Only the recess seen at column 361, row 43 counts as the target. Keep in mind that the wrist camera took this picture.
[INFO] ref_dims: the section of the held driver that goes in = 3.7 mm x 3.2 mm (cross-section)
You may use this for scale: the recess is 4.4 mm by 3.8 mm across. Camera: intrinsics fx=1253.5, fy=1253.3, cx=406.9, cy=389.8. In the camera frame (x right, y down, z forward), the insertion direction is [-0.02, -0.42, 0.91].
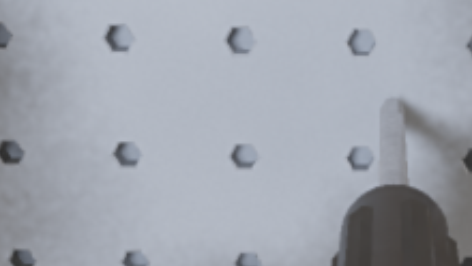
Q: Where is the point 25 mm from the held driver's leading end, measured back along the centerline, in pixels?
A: (392, 148)
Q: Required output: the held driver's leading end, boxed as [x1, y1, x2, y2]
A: [380, 97, 403, 118]
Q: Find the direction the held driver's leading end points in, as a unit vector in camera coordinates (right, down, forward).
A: [-0.02, -0.42, 0.91]
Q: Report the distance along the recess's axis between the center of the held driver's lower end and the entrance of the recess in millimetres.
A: Unclear from nearly end-on: roughly 0 to 18 mm. A side view would settle it.
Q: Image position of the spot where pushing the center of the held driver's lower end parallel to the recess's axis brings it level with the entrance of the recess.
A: (392, 105)
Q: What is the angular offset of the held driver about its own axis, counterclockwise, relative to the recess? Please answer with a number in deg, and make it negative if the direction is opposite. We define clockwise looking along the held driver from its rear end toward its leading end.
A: +2
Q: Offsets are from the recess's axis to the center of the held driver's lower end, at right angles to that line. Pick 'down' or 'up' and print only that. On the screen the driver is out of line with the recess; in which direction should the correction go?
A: up
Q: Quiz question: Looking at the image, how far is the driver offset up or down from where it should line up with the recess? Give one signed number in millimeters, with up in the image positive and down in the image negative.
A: -9.6 mm
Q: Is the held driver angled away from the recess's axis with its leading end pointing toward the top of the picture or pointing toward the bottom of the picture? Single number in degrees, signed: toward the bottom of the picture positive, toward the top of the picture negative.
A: 0
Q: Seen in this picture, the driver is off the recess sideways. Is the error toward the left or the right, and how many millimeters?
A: Toward the right, 4.7 mm
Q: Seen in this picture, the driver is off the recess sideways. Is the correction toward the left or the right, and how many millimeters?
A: Toward the left, 4.7 mm
